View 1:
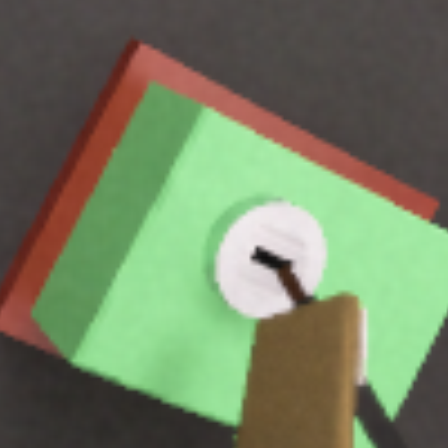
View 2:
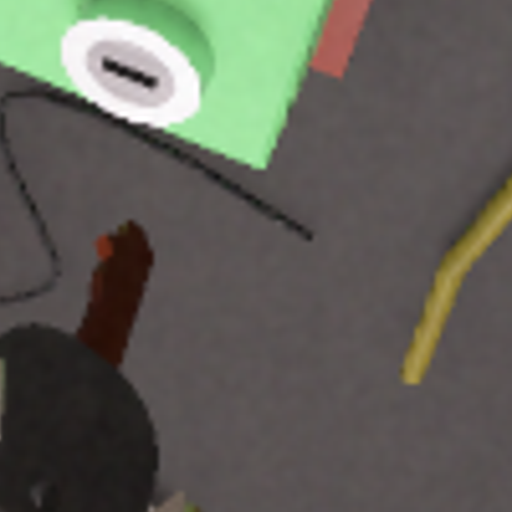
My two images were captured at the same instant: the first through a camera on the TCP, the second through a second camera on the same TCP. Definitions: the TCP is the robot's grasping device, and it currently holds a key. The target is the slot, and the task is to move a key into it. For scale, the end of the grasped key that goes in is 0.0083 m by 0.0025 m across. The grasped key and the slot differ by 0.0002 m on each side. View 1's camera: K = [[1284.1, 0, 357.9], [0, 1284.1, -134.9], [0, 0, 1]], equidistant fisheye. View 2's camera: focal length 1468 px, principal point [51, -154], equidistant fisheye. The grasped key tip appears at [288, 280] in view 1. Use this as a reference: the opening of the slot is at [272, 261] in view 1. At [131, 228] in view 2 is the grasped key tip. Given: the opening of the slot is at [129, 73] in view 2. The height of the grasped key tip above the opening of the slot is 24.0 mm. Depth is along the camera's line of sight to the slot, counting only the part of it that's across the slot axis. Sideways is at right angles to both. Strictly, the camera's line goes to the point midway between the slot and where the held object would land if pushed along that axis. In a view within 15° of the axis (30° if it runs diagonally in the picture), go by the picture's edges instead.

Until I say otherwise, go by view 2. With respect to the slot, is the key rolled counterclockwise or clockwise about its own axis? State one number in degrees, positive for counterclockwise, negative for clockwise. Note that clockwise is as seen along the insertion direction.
-32
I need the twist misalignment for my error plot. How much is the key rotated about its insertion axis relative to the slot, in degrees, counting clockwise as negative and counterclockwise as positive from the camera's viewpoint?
-32°
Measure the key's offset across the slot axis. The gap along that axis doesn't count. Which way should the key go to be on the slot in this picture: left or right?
left
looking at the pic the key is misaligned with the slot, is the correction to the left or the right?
to the left
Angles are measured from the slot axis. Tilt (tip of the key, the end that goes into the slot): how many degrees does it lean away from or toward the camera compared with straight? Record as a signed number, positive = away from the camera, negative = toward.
12°
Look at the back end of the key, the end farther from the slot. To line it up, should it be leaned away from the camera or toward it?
Away
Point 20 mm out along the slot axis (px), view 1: [325, 294]
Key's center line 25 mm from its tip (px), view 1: [331, 351]
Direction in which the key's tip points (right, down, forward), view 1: [-0.30, -0.12, 0.95]
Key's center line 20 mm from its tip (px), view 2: [94, 338]
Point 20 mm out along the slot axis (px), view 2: [73, 176]
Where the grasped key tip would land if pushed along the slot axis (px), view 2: [195, 100]
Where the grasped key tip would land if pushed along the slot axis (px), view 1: [226, 239]
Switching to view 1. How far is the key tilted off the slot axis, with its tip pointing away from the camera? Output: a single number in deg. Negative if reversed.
6
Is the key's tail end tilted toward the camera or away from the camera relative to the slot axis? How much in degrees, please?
6° toward
